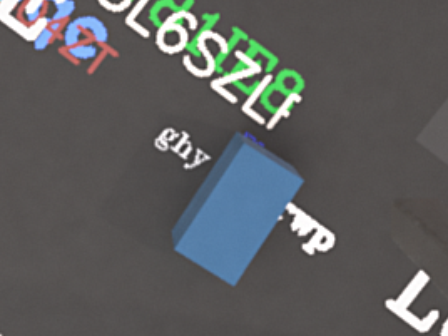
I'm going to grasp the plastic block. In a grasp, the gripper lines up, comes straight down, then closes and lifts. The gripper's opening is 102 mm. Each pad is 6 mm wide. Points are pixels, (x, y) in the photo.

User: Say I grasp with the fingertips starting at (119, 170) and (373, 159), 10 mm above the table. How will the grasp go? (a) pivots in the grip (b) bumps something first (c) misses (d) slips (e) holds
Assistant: d
